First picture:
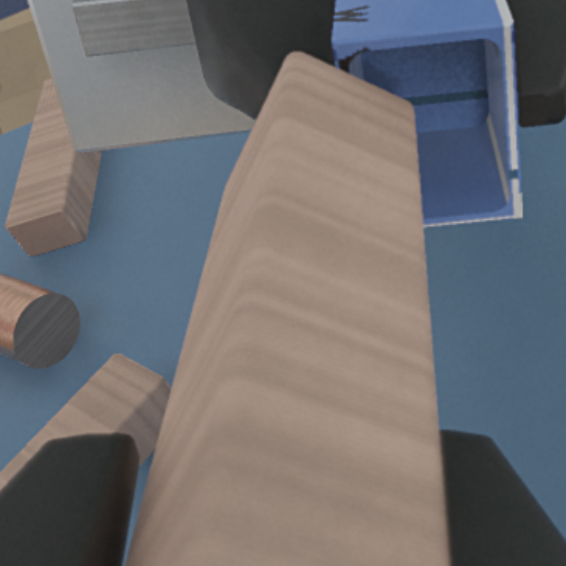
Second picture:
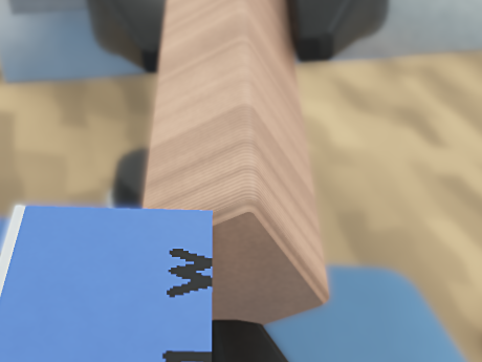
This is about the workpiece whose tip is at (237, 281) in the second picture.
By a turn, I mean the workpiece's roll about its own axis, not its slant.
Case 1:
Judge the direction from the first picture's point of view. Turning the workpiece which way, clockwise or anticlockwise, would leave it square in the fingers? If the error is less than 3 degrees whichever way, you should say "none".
anticlockwise
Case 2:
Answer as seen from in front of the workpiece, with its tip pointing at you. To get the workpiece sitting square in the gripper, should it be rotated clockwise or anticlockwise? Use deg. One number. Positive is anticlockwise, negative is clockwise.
-26.0
